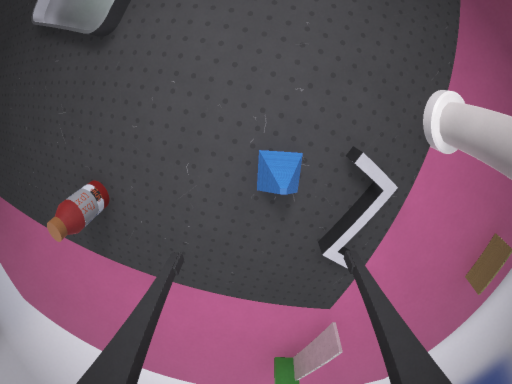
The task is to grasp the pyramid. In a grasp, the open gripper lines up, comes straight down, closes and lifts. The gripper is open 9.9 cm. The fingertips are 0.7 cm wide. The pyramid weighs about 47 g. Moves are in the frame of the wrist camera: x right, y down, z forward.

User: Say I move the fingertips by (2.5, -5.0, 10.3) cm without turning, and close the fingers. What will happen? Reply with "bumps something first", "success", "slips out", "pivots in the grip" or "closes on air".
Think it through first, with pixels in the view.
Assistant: Open fingertips: (237, 182) and (328, 181)
Their height above the table: 3.1 cm
Way in: clear.
The fingers overlap it by 2.2 cm from their tips.
Width at the pads: 2.4 cm
Once gripped, the pads press on it about 25° from head-on.
Weight: about 47 g
Center of mass: (280, 176), 0.1 cm horizontally from the middle of where it's gripped
The pads can hold that.
Answer: success
